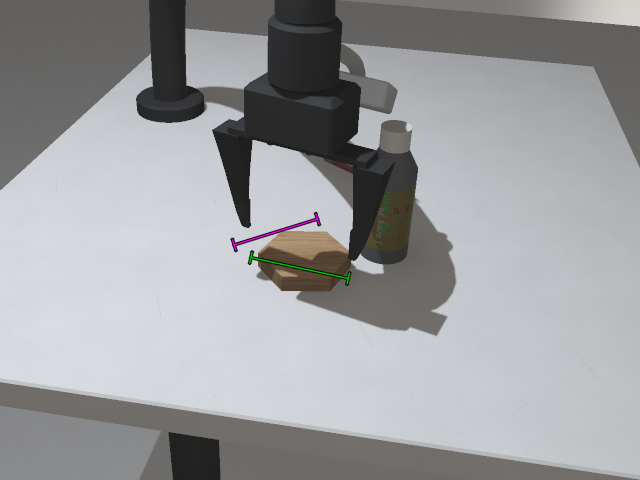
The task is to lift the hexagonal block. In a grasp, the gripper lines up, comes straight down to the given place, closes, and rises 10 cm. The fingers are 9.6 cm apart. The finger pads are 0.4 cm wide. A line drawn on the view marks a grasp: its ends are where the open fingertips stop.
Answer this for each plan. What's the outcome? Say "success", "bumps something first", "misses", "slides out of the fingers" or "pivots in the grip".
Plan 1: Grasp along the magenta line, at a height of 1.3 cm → misses
